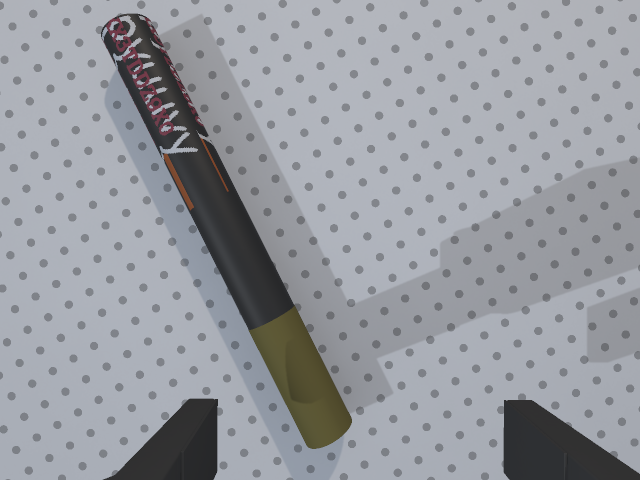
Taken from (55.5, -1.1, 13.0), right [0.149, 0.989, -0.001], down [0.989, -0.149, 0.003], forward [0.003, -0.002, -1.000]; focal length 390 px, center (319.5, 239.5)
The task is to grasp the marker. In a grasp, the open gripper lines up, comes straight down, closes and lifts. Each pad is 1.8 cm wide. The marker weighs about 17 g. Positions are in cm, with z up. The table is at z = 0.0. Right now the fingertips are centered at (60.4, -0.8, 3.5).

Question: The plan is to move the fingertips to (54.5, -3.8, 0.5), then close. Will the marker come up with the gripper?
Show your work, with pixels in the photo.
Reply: Open fingertips: (122, 220) and (340, 220)
Their height above the table: 0.5 cm
Way in: clear.
The fingers overlap it by 1.1 cm from their tips.
Width at the pads: 2.5 cm
Once gripped, the pads press on it head-on.
Weight: about 17 g
Center of mass: (229, 232), 0.5 cm horizontally from the middle of where it's gripped
The pads can hold that.
Answer: Yes.

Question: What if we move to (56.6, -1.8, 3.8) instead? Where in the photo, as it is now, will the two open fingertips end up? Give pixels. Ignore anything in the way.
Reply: (147, 288) and (443, 289)

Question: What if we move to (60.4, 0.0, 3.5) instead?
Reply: (251, 429) and (537, 431)

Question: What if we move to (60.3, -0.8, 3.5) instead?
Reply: (217, 431) and (502, 432)

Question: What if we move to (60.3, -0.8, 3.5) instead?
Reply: (217, 431) and (503, 433)
